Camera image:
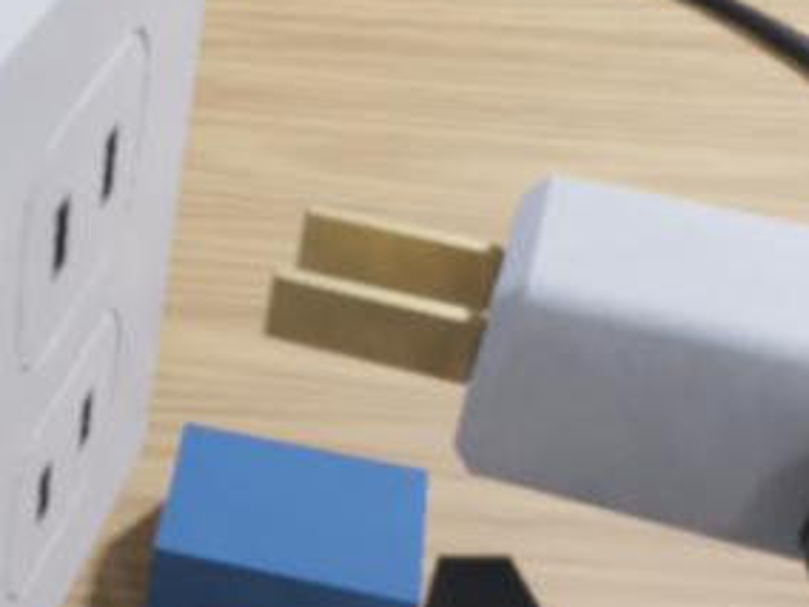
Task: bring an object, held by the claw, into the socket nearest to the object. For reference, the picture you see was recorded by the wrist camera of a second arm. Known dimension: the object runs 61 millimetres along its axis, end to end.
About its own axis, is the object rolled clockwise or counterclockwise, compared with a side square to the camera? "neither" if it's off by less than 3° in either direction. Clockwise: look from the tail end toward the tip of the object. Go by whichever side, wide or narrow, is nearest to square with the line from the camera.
Counterclockwise

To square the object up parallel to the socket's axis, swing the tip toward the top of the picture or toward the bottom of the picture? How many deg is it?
Up, 2.2°

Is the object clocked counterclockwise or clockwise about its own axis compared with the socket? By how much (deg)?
Clockwise, 7.8°
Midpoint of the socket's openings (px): (86, 200)
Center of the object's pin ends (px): (284, 267)
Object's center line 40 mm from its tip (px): (762, 379)
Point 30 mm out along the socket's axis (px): (400, 286)
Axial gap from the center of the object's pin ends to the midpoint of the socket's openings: 19.8 mm
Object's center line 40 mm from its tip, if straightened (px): (755, 396)
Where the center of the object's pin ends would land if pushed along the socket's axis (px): (81, 212)
